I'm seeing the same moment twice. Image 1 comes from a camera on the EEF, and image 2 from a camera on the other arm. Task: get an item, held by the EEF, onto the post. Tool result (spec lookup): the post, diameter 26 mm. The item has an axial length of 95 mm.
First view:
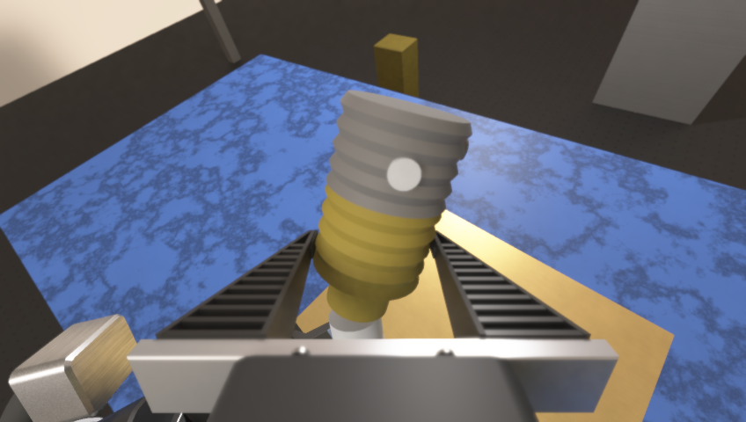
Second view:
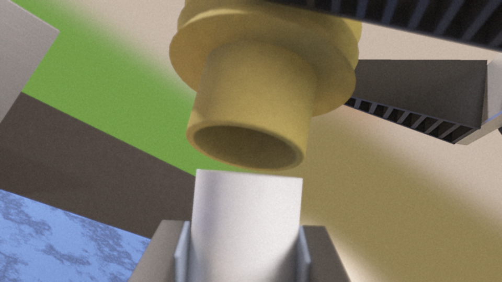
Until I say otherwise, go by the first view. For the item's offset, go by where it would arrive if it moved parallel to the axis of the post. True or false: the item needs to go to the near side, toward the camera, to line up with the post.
True
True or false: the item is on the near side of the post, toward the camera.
False
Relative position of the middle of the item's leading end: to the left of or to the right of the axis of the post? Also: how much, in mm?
right, 2 mm
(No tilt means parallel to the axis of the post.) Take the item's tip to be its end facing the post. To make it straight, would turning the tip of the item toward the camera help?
Yes
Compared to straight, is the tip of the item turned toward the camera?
No
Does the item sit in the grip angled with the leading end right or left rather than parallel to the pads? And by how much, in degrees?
left, 13°
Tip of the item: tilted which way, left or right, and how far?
19° to the left
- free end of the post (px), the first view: (354, 313)
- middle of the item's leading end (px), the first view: (357, 300)
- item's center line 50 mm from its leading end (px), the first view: (381, 210)
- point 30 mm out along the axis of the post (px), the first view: (345, 260)
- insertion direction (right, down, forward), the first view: [0.12, 0.93, 0.35]
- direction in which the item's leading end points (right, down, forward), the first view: [-0.23, 0.89, 0.40]
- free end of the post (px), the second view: (249, 173)
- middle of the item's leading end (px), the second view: (244, 149)
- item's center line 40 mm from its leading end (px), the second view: (272, 22)
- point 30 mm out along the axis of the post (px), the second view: (259, 54)
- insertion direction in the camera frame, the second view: [-0.08, 0.99, -0.05]
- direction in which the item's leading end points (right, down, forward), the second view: [-0.19, 0.90, -0.38]
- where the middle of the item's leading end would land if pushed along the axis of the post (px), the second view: (242, 173)
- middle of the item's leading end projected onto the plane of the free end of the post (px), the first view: (358, 310)
